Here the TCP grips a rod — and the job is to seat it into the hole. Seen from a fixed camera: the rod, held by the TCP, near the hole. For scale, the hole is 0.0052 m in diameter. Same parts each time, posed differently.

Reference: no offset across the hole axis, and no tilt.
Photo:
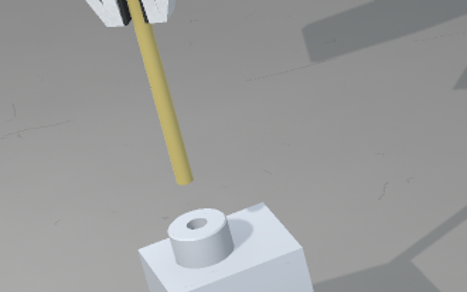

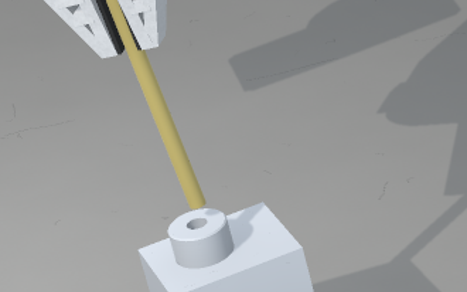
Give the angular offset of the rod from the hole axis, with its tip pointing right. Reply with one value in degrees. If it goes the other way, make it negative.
6
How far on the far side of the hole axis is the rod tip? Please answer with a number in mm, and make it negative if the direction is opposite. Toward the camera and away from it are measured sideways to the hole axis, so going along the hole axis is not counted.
0
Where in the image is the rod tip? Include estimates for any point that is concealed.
(198, 204)
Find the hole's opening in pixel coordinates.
(196, 223)
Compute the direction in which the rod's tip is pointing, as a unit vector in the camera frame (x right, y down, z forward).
[0.36, 0.88, 0.30]
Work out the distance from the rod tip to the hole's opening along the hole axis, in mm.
5 mm

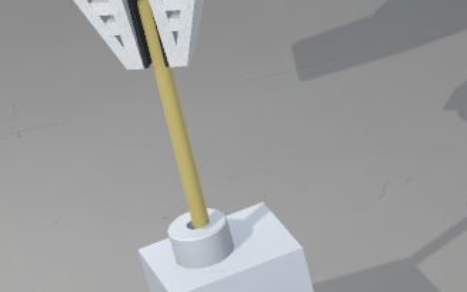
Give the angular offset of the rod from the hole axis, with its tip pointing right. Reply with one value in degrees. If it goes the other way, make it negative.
-1
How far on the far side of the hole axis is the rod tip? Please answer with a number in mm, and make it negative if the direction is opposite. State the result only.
-3
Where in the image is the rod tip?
(201, 222)
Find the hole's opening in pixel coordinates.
(196, 223)
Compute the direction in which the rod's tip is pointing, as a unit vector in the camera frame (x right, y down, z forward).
[0.23, 0.90, 0.36]
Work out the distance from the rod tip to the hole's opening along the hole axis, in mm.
1 mm

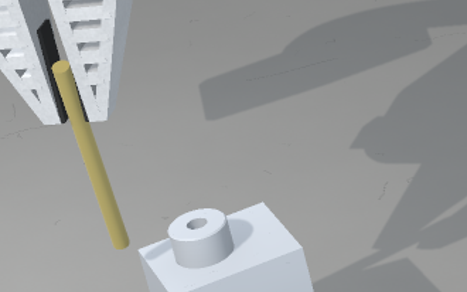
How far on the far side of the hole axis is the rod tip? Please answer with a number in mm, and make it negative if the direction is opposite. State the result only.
-1
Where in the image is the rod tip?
(121, 243)
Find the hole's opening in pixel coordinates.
(196, 223)
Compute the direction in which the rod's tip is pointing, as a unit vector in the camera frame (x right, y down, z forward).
[0.23, 0.75, 0.62]
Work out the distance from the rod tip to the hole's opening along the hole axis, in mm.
1 mm

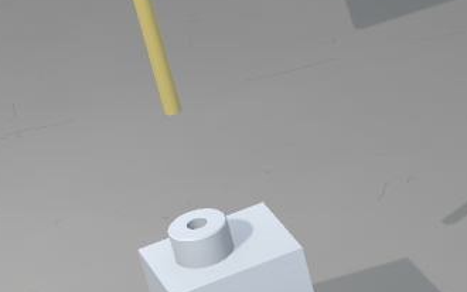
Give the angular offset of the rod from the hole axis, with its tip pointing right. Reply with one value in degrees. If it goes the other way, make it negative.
0
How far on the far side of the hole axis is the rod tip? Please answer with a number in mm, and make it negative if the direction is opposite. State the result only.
3
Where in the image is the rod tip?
(173, 110)
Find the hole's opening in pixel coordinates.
(196, 223)
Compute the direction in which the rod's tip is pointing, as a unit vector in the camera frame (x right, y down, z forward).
[0.25, 0.90, 0.35]
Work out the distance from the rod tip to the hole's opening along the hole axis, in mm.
29 mm

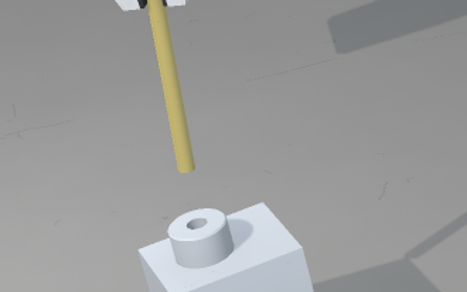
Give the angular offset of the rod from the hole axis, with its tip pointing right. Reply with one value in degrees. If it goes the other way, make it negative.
-4
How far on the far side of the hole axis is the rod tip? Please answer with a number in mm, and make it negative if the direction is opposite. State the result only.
0
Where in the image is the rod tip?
(187, 168)
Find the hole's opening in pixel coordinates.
(196, 223)
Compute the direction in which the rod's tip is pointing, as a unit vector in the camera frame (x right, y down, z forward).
[0.18, 0.92, 0.35]
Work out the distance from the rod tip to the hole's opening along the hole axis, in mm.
15 mm

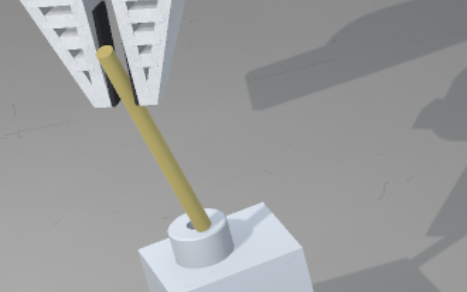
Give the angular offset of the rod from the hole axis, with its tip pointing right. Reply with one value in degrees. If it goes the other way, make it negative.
11
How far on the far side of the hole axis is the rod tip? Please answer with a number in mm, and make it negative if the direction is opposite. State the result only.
-3
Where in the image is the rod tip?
(203, 225)
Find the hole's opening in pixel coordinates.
(196, 223)
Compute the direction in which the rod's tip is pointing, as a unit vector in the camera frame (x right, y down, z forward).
[0.40, 0.73, 0.56]
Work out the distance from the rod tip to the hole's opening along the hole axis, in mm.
1 mm

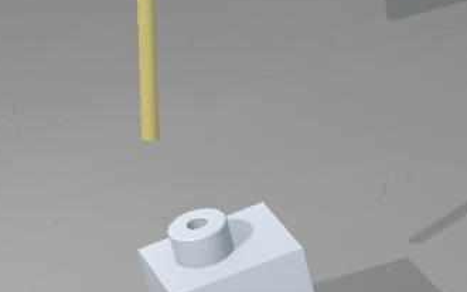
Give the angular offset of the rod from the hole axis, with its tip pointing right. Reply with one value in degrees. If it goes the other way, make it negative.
-13
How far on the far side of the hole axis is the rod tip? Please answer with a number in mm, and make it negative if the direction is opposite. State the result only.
-2
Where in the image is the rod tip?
(150, 138)
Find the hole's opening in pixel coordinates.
(196, 223)
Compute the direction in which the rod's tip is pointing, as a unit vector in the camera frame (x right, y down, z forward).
[0.03, 0.97, 0.25]
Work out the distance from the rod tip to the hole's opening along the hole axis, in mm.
26 mm
